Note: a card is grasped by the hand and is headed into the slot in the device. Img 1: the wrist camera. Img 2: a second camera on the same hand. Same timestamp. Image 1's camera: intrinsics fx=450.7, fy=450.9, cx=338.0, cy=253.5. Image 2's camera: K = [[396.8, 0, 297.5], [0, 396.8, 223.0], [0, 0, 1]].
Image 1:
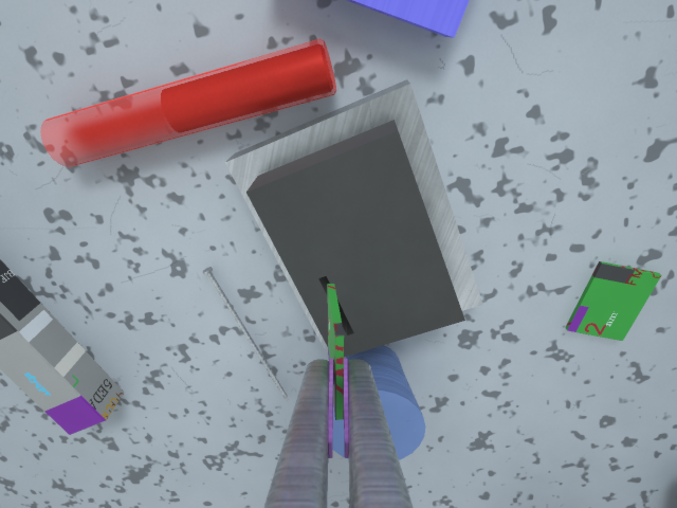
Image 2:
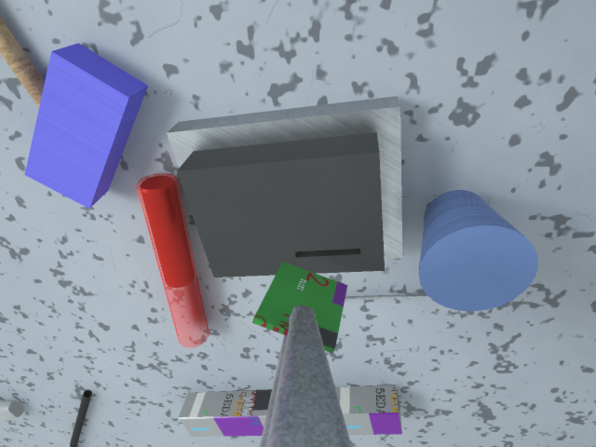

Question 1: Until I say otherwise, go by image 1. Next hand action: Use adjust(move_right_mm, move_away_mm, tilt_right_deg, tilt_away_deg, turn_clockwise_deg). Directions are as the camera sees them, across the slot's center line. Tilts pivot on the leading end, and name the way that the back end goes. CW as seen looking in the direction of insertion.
adjust(1.5, 3.6, -7, 9, -23)
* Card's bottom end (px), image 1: (331, 319)
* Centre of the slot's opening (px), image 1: (336, 306)
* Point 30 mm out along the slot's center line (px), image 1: (331, 366)
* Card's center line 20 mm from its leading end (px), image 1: (335, 353)
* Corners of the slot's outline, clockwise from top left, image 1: (318, 278), (326, 275), (354, 333), (347, 335)
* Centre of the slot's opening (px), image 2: (327, 253)
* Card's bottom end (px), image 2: (314, 275)
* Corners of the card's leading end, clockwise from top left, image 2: (282, 261), (347, 284), (345, 289), (281, 266)
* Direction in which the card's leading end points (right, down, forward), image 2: [0.22, -0.41, 0.89]
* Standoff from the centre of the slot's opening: 13 mm
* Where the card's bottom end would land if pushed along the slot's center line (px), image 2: (316, 252)
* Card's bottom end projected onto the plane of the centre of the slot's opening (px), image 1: (333, 297)
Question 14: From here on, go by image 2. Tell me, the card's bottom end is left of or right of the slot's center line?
Left
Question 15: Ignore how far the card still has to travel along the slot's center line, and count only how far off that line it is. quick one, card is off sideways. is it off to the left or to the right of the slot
to the left
